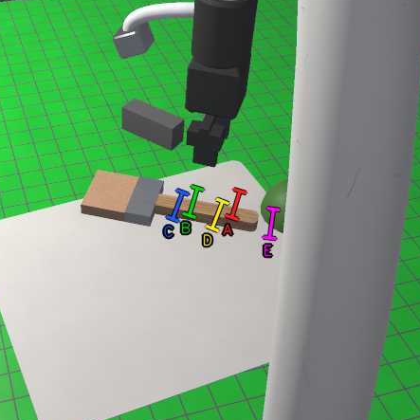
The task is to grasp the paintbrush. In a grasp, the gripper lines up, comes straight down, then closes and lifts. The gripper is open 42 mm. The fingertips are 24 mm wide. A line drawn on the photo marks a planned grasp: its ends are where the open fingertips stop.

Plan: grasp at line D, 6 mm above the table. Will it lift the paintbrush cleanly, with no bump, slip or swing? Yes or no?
Yes
